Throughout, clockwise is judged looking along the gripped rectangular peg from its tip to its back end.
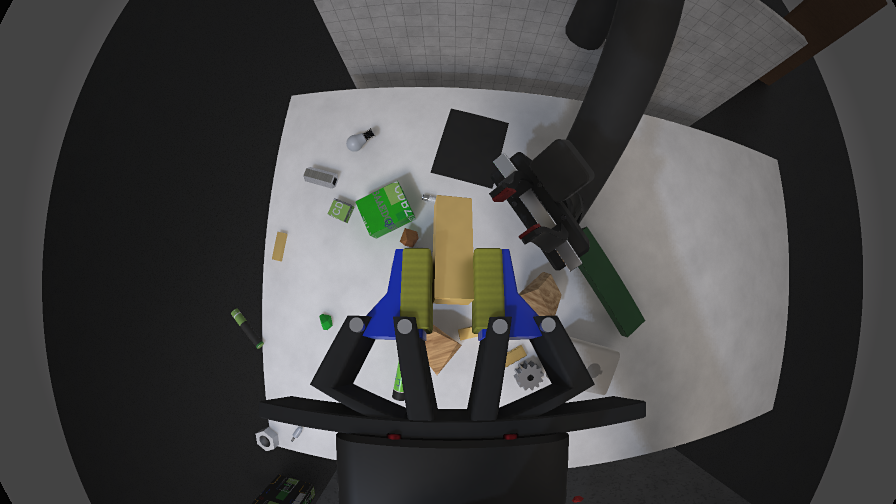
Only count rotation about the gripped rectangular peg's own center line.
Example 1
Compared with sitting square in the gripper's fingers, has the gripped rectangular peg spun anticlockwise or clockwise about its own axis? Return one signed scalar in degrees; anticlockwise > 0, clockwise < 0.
10.3

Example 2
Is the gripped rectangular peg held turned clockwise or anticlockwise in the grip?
anticlockwise
